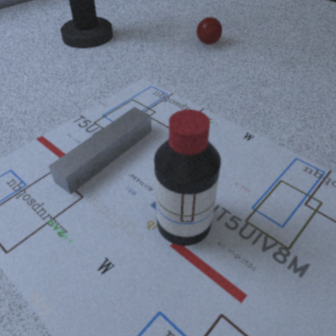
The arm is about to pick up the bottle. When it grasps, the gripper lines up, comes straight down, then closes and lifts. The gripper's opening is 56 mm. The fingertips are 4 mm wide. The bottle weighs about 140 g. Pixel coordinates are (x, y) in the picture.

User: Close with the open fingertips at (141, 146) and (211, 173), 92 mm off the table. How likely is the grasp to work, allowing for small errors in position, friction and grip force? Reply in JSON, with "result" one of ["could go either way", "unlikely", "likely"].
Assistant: {"result": "unlikely"}
